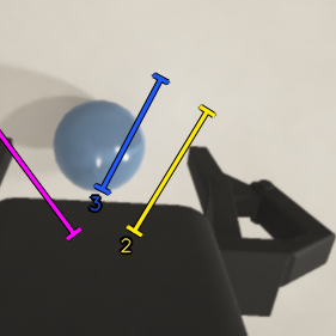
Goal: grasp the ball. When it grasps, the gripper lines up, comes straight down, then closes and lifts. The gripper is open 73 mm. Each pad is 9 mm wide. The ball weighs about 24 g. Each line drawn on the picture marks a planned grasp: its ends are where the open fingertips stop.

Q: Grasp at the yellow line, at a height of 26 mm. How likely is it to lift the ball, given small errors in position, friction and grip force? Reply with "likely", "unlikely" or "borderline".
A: unlikely
